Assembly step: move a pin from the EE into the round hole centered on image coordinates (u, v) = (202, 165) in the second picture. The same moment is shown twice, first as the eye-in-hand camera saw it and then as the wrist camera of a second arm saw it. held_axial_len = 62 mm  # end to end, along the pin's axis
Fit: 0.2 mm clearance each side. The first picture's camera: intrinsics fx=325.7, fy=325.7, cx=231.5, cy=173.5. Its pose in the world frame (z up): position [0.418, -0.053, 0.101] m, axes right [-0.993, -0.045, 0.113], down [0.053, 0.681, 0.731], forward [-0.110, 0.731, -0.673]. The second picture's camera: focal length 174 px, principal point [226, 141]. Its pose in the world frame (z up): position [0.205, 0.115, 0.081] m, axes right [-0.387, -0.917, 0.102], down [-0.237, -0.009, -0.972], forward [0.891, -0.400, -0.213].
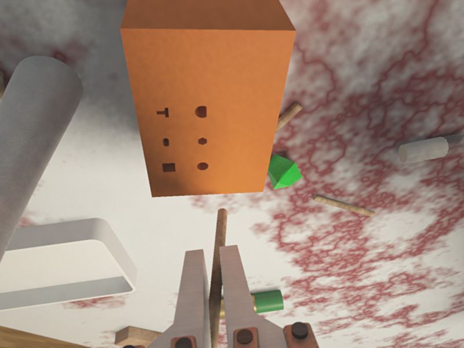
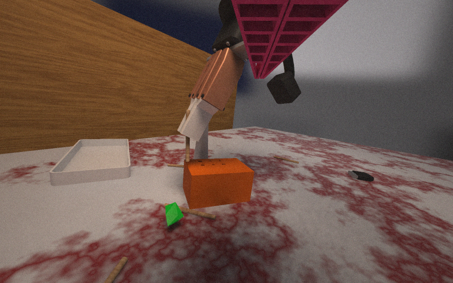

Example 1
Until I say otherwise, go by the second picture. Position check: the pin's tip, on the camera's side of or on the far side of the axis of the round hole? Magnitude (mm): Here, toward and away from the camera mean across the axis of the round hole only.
Camera's side, 14 mm
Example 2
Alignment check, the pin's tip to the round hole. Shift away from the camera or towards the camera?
Away
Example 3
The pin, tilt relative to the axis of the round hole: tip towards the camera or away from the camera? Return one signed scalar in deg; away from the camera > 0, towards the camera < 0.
-9
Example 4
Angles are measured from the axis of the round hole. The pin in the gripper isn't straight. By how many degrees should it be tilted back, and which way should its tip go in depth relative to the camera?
9°, tip away from the camera
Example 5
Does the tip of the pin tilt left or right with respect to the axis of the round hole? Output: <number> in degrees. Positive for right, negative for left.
+3
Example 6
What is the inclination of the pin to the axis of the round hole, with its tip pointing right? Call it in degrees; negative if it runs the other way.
+3
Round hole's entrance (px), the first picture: [202, 166]
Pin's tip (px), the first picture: [222, 210]
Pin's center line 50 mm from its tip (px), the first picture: [213, 317]
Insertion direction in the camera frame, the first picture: [-0.11, -0.73, 0.67]
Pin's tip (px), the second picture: [187, 161]
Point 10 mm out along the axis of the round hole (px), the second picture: [203, 157]
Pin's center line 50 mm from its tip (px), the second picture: [187, 120]
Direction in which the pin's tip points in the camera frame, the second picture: [-0.03, 1.00, 0.07]
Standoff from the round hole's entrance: 9 mm
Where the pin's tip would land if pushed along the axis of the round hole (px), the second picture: [187, 168]
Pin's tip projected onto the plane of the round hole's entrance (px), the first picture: [221, 196]
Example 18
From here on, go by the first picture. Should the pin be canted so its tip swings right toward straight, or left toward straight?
Left
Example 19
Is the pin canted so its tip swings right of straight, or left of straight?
Right
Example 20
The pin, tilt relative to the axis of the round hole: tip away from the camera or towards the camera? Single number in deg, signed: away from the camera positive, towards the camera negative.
0
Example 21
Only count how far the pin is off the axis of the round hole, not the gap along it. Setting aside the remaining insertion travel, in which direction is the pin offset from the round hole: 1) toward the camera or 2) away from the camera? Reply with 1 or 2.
2
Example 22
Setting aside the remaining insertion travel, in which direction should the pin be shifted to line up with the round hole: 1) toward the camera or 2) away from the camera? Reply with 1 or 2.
1
